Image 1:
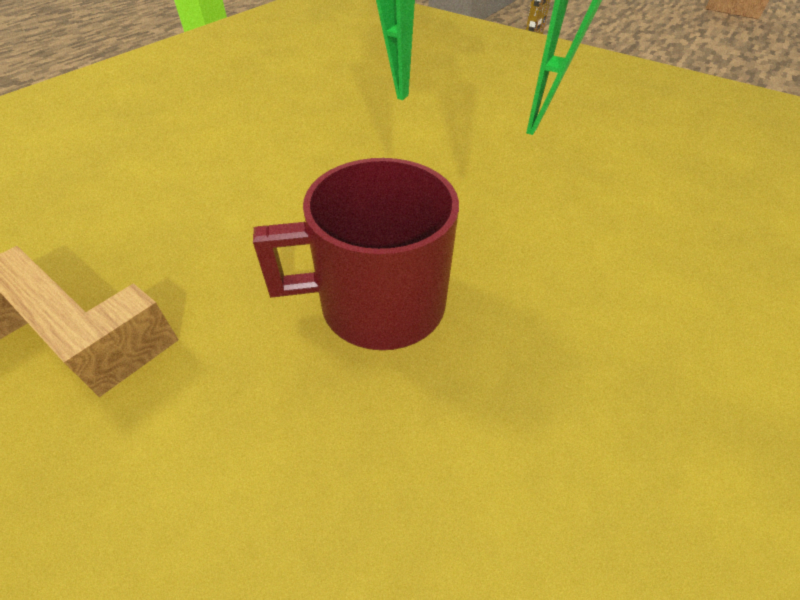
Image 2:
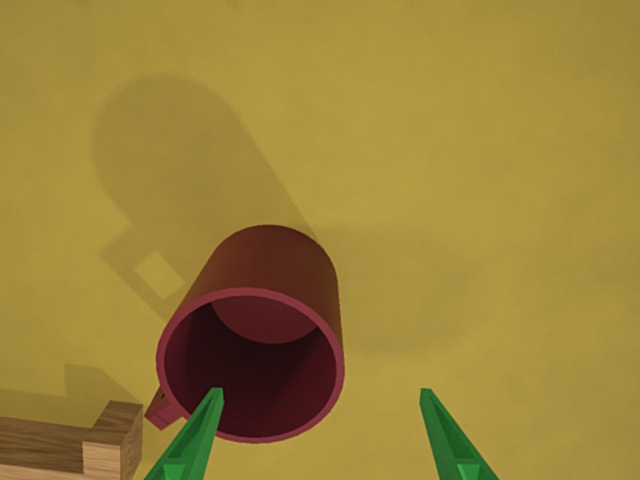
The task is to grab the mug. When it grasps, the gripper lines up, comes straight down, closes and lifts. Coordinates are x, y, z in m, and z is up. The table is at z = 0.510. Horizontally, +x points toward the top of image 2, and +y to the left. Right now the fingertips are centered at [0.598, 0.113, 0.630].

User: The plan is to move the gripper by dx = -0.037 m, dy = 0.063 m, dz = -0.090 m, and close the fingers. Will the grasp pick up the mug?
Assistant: Yes

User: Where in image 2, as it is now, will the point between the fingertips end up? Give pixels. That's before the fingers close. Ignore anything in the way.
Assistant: [203, 333]

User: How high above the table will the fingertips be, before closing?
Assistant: 0.030 m

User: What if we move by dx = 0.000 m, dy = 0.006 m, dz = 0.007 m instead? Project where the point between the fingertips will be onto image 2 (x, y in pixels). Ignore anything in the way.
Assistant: [301, 411]
